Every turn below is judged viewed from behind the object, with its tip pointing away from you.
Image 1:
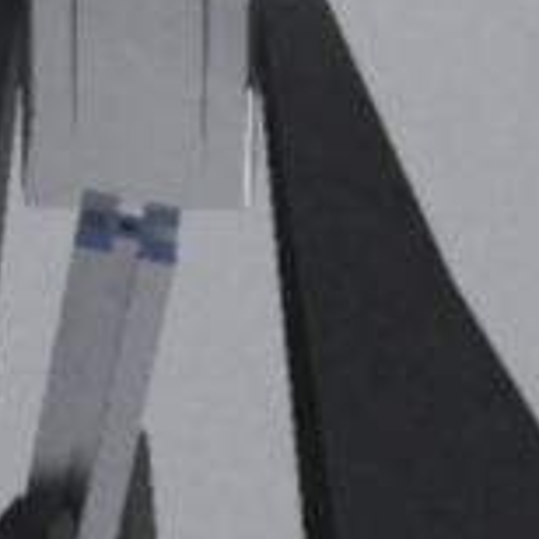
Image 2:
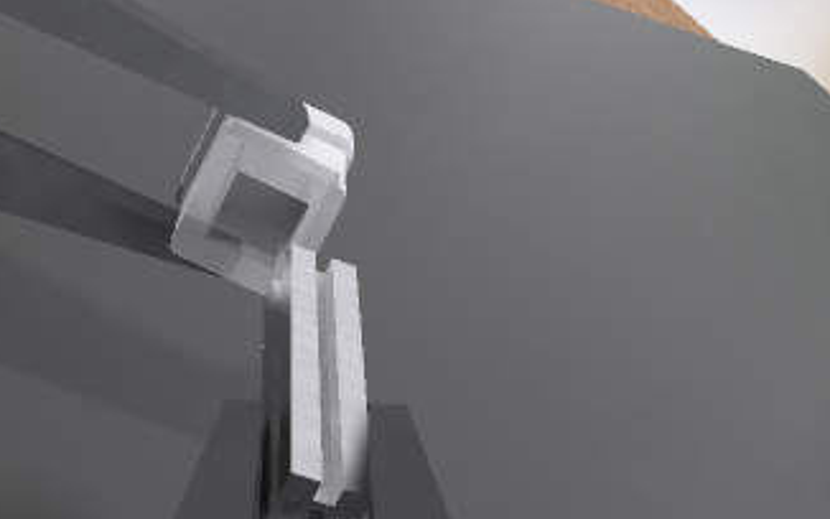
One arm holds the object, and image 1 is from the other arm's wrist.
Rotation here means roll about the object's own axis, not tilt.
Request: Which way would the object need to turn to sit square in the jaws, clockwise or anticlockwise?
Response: Anticlockwise
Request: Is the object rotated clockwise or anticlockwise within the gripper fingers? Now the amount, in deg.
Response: Clockwise, 22.2 degrees
